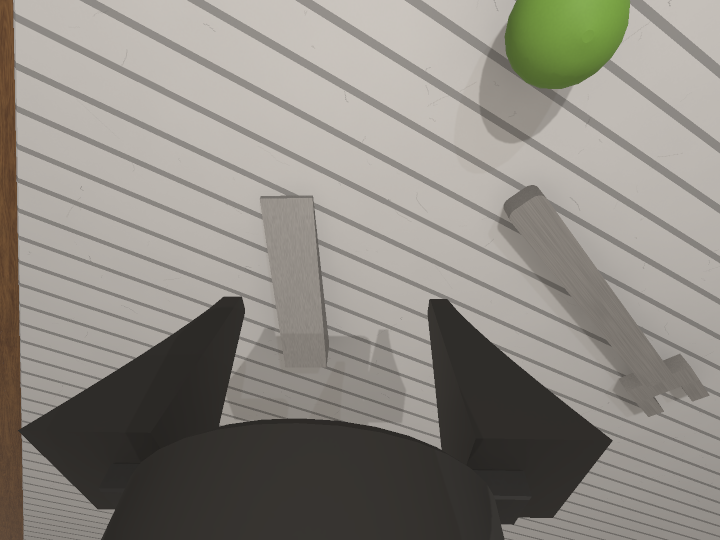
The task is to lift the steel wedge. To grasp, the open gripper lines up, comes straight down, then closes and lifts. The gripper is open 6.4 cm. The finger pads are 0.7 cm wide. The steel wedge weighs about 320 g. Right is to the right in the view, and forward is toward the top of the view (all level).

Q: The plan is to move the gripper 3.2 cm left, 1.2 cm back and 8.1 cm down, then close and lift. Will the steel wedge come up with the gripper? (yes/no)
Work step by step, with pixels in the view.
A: Open fingertips: (226, 215) and (346, 216)
Their height above the table: 0.8 cm
Way in: clear.
Between the pads: nothing. They close 0.4 cm short of it.
Answer: no
